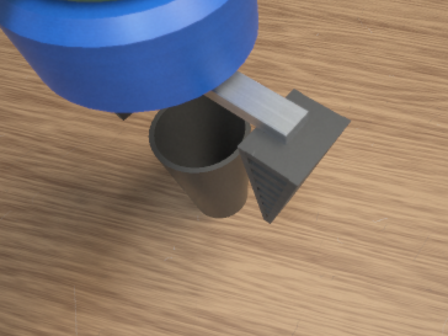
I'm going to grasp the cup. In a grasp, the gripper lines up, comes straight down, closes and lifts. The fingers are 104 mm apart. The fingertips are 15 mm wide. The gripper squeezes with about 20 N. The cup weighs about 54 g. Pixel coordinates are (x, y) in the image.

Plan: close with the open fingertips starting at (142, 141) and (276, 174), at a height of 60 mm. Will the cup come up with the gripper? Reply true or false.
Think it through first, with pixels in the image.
Way in: clear.
The fingers overlap it by 33 mm from their tips.
Width at the pads: 64 mm
Once gripped, the pads press on it head-on.
Weight: about 54 g
Center of mass: (212, 167), 1 mm horizontally from the middle of where it's gripped
The pads can hold that.
Answer: true
